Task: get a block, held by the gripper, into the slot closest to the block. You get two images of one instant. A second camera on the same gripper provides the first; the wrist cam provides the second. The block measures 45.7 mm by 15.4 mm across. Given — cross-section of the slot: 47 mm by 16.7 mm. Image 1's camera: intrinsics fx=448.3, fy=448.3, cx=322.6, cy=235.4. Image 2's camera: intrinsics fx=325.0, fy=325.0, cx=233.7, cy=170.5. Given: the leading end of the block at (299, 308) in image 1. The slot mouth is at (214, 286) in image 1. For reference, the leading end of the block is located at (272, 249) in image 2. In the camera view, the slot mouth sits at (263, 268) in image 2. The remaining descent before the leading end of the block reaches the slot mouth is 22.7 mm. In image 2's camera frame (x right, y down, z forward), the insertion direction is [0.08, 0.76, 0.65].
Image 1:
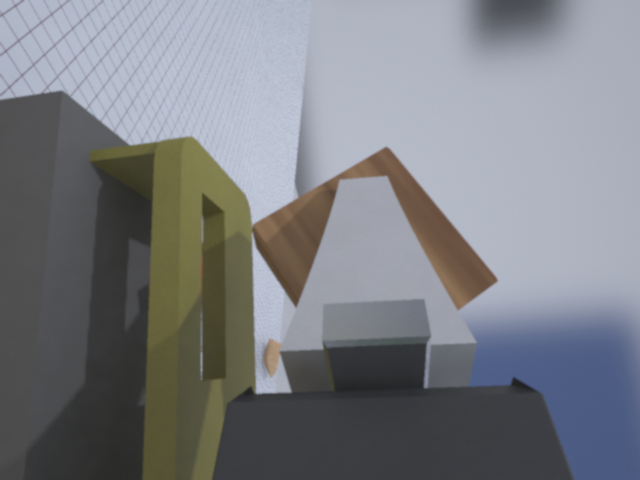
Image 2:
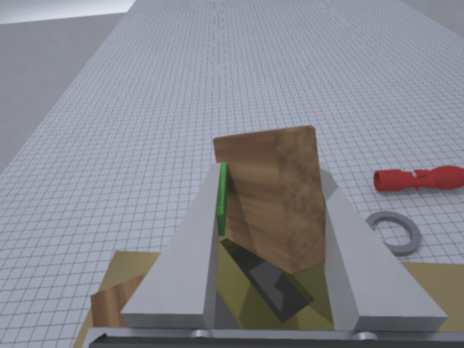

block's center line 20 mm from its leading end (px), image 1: (363, 266)
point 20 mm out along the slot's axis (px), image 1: (288, 279)
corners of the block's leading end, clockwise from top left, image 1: (251, 230), (353, 382), (347, 385), (256, 248)
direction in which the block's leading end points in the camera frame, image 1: [-0.82, 0.51, -0.25]
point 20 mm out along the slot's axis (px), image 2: (262, 239)
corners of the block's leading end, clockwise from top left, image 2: (230, 240), (258, 231), (326, 261), (292, 275)
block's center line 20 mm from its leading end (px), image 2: (264, 197)
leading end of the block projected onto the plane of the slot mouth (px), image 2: (272, 282)
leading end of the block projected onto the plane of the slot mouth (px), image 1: (213, 315)

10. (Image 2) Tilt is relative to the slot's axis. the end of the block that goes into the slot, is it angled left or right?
right

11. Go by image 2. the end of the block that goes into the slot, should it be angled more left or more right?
left

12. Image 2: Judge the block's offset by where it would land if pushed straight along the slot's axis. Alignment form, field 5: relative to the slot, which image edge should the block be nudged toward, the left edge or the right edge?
Left edge

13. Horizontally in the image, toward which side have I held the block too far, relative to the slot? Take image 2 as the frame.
The right.

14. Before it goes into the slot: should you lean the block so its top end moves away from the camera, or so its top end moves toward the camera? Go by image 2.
toward

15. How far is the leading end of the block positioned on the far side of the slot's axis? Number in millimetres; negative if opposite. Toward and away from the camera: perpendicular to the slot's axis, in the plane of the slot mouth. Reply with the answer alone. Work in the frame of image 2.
-7

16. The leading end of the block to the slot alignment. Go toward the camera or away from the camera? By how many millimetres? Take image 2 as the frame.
7 mm away

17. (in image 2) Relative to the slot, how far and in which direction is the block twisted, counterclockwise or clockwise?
It's twisted 2° clockwise.

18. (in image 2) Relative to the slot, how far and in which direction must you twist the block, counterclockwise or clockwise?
Twist it 2° counterclockwise.

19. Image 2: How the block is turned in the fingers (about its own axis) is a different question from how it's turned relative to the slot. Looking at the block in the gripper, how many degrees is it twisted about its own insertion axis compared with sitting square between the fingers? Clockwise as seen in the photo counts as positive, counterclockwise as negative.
-29°
